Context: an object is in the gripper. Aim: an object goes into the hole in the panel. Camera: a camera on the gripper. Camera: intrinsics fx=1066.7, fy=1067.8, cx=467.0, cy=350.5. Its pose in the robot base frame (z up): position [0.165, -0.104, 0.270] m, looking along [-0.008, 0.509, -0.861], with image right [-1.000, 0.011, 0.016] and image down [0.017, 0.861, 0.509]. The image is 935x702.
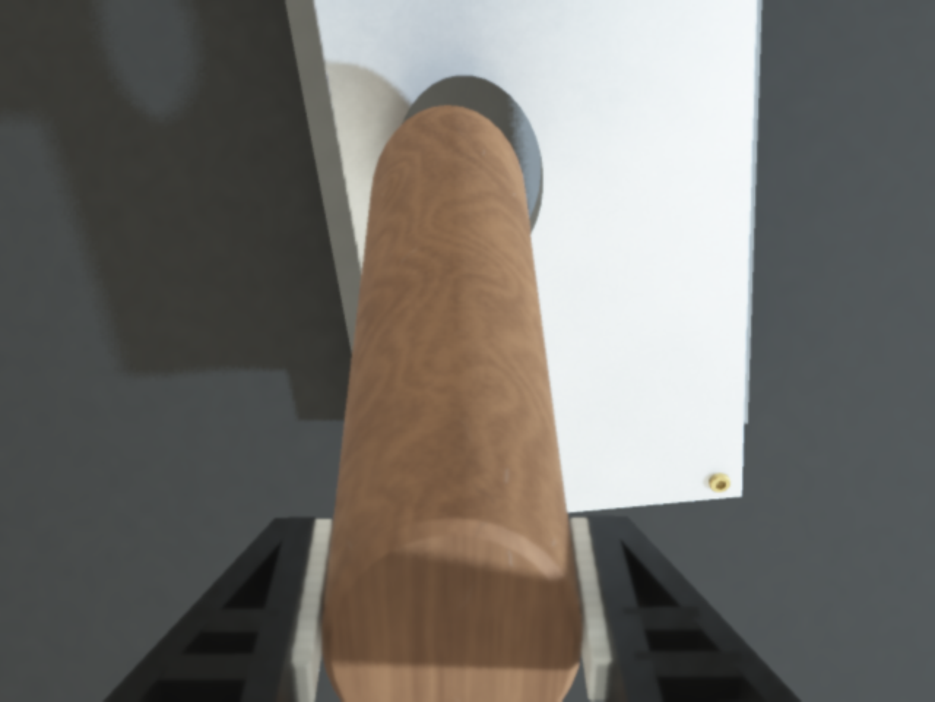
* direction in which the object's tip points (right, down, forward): [-0.02, -0.60, 0.80]
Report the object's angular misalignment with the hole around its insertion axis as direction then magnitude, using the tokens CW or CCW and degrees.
CW 6
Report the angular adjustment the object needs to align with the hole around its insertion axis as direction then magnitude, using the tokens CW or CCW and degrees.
CCW 6
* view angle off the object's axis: 29 degrees
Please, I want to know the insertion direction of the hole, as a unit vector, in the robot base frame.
[0.00, 0.00, -1.00]
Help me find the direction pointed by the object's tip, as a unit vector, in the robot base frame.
[0.00, -0.10, -0.99]
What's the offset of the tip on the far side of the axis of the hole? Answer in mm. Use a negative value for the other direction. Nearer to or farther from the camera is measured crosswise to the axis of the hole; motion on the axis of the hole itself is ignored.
0
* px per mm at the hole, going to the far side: 4.7
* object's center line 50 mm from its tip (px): (449, 364)
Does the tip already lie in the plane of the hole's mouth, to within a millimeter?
no
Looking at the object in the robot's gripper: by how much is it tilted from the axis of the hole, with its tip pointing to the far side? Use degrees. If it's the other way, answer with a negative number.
-6
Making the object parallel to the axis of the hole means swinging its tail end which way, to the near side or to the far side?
near side
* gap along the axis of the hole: 12 mm
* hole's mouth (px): (469, 178)
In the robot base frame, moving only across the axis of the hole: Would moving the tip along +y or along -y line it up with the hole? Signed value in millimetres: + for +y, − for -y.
0
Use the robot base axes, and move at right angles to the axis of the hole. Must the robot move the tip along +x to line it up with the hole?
no
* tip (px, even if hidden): (448, 205)
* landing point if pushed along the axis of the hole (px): (448, 181)
